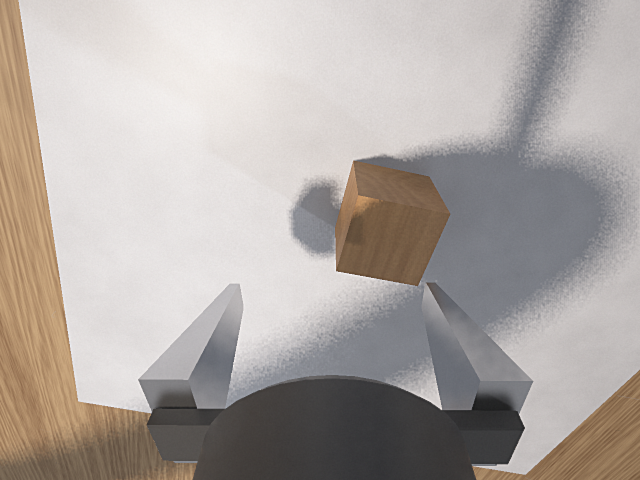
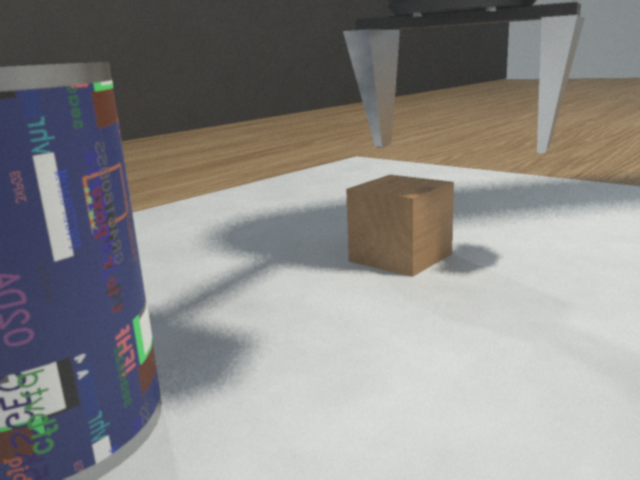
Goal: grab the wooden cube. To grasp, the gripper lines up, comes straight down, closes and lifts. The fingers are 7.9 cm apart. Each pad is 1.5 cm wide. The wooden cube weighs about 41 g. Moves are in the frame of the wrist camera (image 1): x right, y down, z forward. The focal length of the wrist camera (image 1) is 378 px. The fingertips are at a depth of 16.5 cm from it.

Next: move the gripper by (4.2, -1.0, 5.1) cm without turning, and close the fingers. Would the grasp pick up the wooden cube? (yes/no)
no

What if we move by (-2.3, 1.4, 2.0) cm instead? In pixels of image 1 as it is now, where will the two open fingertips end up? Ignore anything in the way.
(203, 318) and (364, 318)

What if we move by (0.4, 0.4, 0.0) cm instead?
(249, 304) and (431, 303)
